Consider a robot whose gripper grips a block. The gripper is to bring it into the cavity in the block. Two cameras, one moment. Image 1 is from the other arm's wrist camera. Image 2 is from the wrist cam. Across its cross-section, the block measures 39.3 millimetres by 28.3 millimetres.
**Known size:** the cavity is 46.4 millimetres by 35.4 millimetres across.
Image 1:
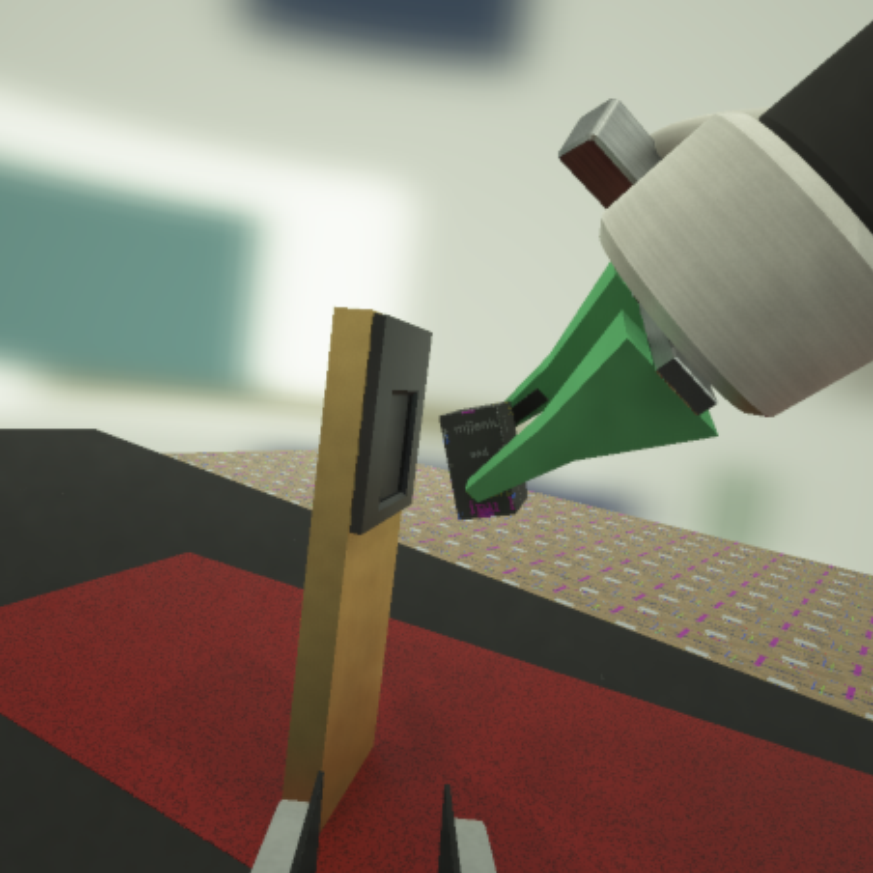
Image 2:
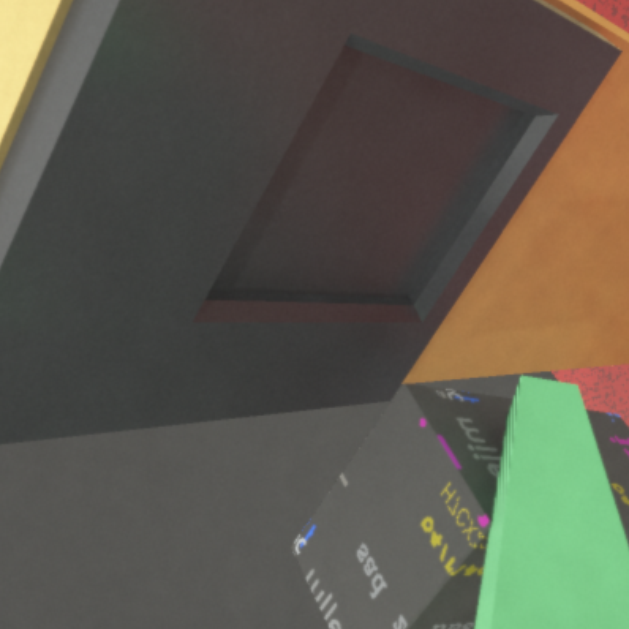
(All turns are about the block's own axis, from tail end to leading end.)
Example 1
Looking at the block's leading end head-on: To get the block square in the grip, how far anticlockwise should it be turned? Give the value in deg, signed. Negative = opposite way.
-23

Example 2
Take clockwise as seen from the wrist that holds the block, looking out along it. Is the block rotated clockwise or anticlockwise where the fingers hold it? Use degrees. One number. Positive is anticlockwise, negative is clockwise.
-23

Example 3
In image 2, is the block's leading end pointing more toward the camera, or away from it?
away

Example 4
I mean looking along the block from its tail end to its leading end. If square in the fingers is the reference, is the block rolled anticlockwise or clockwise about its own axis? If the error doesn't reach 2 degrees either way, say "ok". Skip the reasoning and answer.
clockwise
